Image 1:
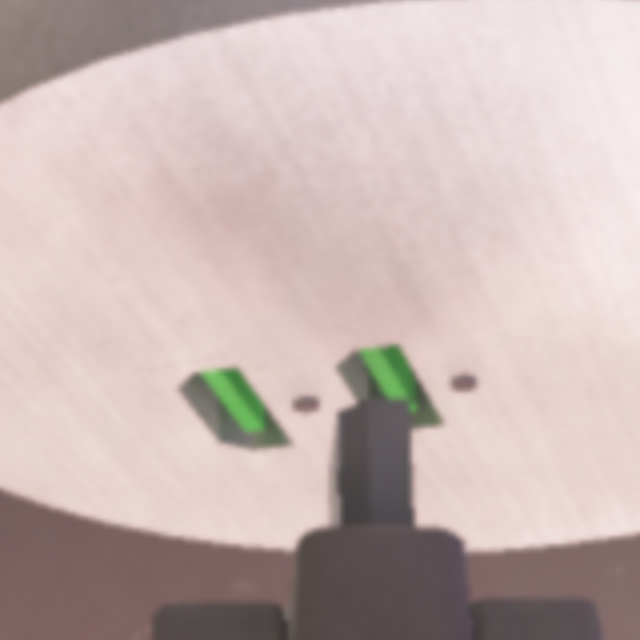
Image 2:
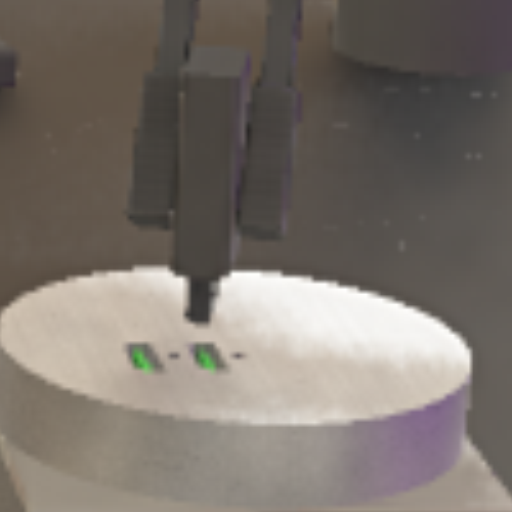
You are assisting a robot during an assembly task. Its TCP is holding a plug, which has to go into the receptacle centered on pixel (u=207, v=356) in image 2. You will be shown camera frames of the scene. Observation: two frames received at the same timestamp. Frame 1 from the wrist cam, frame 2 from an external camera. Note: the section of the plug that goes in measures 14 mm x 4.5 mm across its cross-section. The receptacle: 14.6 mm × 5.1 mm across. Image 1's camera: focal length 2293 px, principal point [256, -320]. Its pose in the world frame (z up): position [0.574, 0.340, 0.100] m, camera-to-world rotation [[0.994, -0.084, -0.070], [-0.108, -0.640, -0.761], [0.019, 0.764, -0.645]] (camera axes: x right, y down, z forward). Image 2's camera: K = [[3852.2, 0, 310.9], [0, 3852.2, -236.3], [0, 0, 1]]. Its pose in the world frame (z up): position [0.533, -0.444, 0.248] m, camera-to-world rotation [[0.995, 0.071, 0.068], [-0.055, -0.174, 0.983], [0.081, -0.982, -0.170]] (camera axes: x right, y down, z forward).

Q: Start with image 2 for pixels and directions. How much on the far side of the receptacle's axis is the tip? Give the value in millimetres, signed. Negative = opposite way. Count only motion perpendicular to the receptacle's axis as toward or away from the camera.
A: 6.4
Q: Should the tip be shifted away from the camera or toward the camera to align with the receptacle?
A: toward
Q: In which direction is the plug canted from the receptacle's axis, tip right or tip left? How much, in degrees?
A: right, 1°
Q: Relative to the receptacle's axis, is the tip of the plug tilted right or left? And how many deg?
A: right, 1°
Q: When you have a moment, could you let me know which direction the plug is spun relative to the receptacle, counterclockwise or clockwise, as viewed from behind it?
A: Clockwise
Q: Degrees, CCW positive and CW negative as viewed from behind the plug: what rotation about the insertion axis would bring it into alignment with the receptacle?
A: 18°
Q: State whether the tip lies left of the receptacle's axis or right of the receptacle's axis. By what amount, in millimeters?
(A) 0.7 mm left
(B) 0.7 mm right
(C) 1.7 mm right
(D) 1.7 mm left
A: D
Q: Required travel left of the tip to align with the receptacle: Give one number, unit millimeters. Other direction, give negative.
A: -1.7
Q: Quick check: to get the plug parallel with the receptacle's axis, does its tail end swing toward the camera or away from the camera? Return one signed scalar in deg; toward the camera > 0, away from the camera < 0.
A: -1
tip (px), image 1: [366, 437]
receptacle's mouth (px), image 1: [387, 390]
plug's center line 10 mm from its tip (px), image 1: [371, 594]
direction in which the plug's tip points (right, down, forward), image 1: [0.00, -0.77, 0.63]
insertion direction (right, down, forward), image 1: [-0.02, -0.76, 0.65]
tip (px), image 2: [201, 311]
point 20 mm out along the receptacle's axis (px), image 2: [216, 244]
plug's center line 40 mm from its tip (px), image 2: [215, 87]
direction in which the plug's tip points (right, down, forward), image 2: [-0.06, 0.98, 0.18]
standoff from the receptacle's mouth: 5.8 mm
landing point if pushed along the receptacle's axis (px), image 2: [198, 344]
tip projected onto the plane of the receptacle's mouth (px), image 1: [362, 353]
